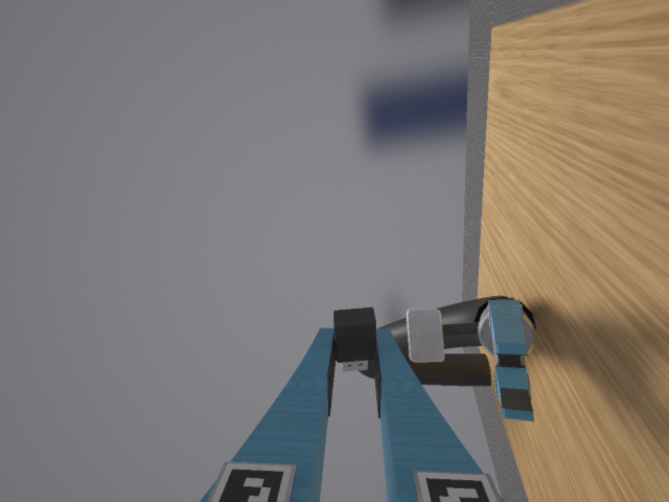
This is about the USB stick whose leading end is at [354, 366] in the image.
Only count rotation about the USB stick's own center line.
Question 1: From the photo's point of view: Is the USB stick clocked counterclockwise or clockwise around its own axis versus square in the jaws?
Counterclockwise
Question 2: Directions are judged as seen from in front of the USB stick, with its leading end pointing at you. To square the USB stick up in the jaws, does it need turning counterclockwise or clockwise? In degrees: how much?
Counterclockwise, 7 deg
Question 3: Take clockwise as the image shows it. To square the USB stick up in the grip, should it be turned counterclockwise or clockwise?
Clockwise
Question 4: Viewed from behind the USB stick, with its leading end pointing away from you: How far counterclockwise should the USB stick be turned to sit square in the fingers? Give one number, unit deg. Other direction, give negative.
-7
